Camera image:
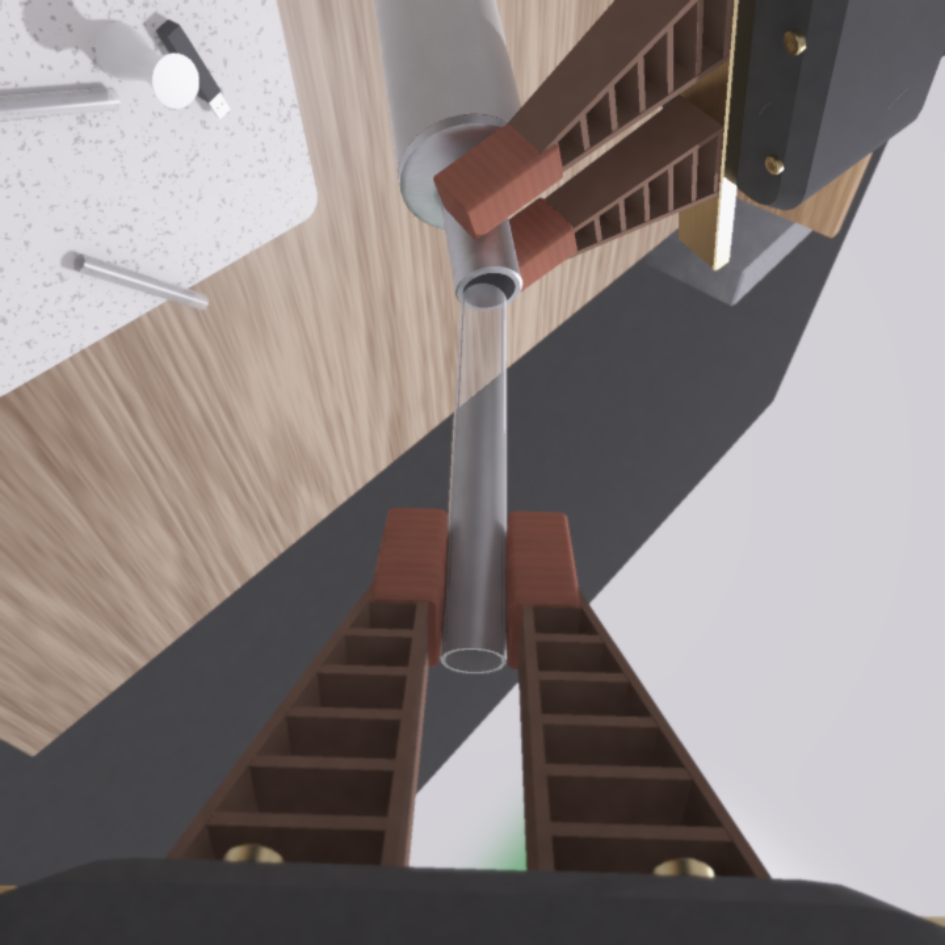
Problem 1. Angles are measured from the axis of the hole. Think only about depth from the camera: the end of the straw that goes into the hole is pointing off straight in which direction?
Away from the camera

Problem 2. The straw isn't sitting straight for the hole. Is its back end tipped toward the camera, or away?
Toward

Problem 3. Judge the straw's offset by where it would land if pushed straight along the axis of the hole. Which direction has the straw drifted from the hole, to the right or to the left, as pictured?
It has drifted to the left.

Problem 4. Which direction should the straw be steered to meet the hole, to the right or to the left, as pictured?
It should be steered to the right.

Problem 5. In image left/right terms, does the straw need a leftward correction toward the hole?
No

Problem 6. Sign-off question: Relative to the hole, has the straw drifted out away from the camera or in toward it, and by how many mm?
Out away from the camera, 2 mm

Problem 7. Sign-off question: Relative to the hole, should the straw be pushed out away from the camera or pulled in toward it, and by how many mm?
In toward the camera, 2 mm

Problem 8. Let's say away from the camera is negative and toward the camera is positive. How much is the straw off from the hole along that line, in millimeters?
-2 mm

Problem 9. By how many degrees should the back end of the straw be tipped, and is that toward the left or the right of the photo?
8°, toward the right.
